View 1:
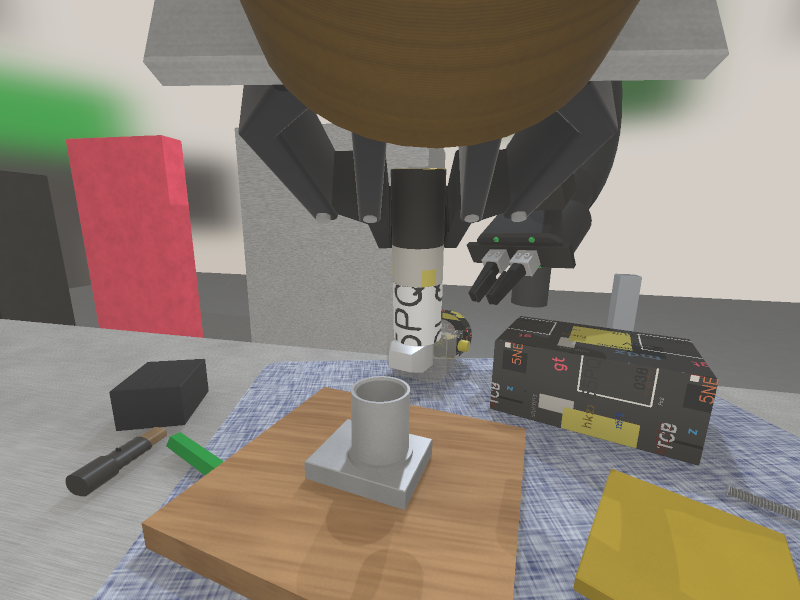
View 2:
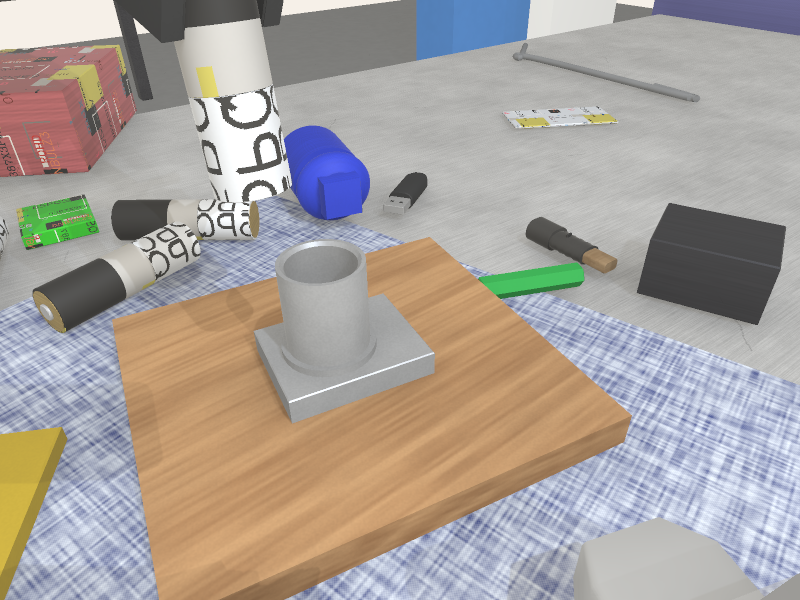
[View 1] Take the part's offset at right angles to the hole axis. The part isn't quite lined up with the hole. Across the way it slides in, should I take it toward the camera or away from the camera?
away

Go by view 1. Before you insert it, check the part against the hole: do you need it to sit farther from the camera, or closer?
Farther

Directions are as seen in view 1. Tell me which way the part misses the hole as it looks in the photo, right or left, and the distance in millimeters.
Right, 16.6 millimeters

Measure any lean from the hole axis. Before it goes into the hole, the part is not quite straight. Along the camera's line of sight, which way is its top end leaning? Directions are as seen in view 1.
Toward the camera
